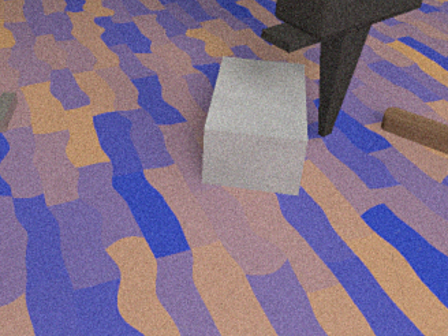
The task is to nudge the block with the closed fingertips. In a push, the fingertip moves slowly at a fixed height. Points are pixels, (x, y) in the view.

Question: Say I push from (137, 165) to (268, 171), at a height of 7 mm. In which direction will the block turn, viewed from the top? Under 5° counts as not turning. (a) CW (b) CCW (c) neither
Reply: b
